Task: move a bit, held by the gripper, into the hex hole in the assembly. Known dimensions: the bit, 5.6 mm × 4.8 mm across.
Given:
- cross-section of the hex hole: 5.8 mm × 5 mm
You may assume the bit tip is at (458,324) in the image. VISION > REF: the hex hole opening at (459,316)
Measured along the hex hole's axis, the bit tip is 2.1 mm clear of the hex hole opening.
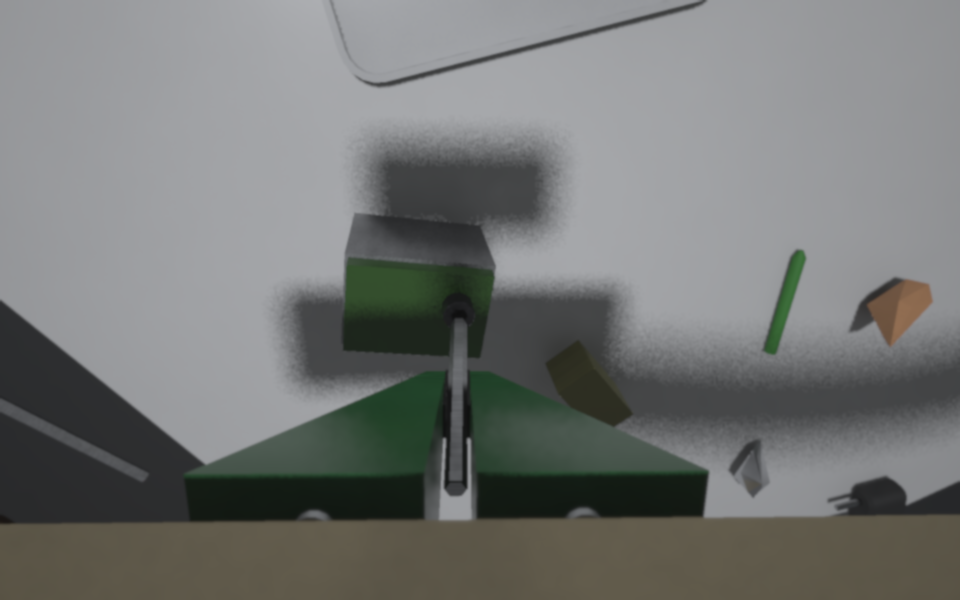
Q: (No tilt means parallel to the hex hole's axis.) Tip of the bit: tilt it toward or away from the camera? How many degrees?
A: Toward, 2°
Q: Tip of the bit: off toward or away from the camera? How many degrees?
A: Away, 2°
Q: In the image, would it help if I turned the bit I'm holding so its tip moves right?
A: No
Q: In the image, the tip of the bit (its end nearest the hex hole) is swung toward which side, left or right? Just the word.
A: right
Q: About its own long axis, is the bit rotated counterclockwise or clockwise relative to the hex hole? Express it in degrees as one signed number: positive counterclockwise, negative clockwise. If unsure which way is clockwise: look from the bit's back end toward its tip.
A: 8
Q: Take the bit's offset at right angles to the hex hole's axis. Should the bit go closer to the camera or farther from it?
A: Closer
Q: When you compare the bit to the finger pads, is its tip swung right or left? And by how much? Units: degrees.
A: 0°
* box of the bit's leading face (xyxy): [451, 318, 466, 330]
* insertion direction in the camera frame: [-0.13, -0.46, 0.88]
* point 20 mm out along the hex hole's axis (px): (465,347)
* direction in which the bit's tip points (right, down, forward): [-0.03, -0.46, 0.89]
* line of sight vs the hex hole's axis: 30°
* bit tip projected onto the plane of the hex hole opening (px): (458,321)
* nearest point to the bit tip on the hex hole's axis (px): (459,319)
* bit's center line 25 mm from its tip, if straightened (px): (466,364)
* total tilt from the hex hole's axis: 6°
